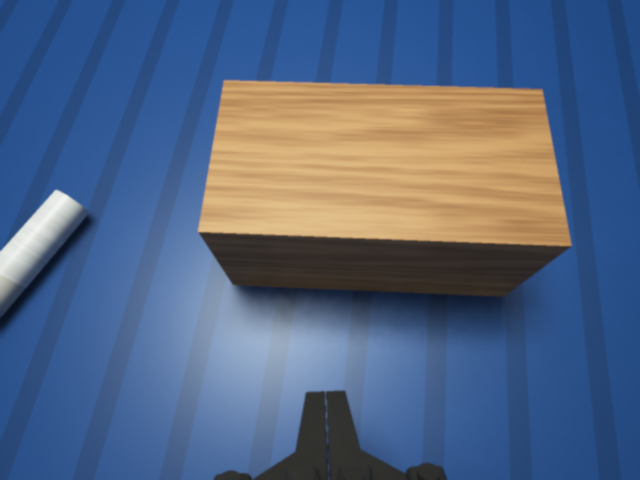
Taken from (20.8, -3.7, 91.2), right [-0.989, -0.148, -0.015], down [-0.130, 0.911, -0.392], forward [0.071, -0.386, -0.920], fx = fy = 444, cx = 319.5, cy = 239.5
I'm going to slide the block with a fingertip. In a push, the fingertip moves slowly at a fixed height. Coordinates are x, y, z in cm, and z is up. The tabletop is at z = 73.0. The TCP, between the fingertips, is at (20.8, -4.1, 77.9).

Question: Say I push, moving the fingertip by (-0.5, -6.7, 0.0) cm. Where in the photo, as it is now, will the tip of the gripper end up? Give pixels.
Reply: (369, 202)

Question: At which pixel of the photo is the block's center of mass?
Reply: (373, 195)

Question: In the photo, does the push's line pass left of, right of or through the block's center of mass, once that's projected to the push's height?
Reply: Through it

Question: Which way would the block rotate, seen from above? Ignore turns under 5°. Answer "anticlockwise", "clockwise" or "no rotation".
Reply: no rotation

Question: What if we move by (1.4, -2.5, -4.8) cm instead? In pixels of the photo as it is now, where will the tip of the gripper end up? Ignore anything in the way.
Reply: (301, 344)

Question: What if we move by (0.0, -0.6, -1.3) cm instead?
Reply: (329, 392)

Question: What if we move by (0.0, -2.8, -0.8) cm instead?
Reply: (338, 320)

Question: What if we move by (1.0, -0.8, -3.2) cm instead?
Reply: (302, 387)
